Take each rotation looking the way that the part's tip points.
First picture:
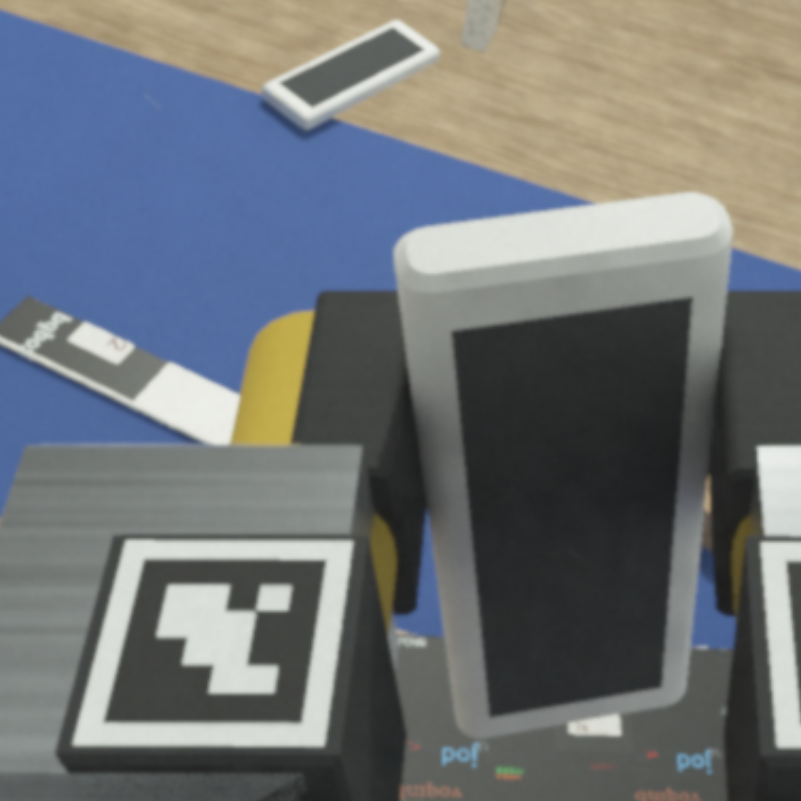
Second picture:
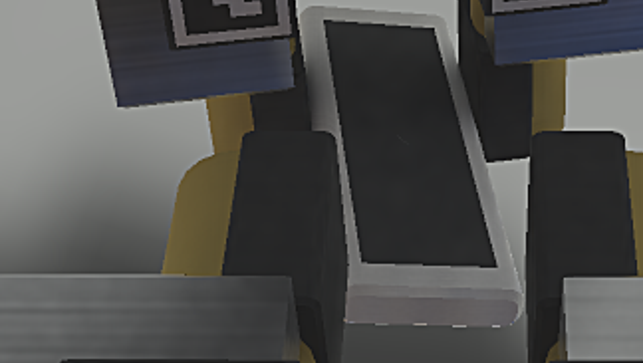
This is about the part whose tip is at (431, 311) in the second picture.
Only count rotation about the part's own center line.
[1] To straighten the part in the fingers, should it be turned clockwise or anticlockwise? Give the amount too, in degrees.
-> 12° clockwise
